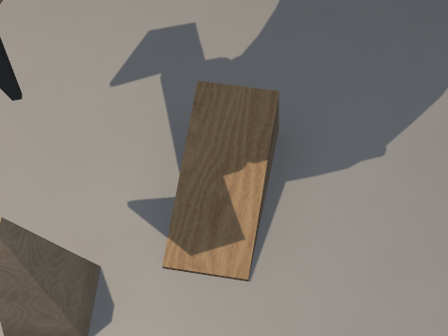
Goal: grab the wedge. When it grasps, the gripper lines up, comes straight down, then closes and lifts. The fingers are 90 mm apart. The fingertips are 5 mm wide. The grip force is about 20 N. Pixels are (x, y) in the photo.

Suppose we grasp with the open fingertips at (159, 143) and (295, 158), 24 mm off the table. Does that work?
Yes
